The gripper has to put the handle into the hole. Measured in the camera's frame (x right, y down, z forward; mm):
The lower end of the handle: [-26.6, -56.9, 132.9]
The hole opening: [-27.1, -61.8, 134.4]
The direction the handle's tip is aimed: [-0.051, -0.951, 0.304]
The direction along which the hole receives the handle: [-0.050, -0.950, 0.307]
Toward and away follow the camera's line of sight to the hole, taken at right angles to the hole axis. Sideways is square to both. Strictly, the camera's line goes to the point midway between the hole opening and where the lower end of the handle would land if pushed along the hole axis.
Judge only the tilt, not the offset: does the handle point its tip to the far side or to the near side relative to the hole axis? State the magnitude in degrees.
0°

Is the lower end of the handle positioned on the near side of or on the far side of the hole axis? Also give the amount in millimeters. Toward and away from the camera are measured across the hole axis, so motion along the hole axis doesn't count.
Far side, 0.1 mm

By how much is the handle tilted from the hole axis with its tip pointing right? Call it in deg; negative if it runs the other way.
0
